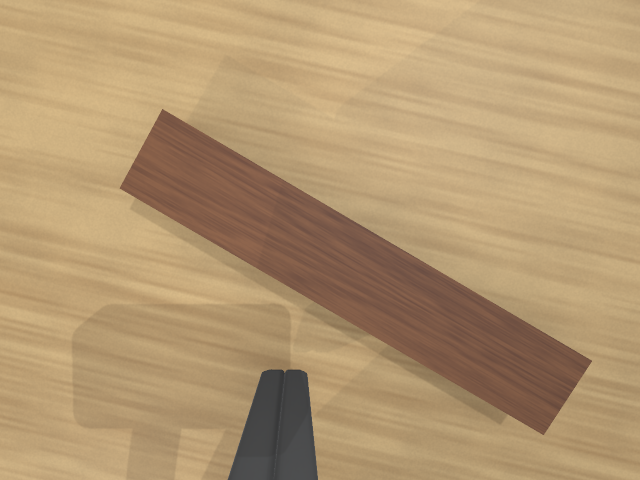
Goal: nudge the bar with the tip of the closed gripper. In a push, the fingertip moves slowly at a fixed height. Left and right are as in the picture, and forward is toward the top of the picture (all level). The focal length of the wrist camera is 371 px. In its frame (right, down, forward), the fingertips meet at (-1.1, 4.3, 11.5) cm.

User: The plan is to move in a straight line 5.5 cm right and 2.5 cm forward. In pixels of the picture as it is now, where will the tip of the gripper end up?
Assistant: (466, 299)

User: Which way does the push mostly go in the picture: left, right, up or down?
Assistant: right

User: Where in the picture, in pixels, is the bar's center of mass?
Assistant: (353, 270)

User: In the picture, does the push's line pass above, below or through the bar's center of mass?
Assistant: Below it

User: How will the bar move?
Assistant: It slides, and turns counterclockwise by about 20° (seen from above).

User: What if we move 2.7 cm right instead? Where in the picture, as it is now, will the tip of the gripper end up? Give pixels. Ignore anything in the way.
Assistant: (371, 379)
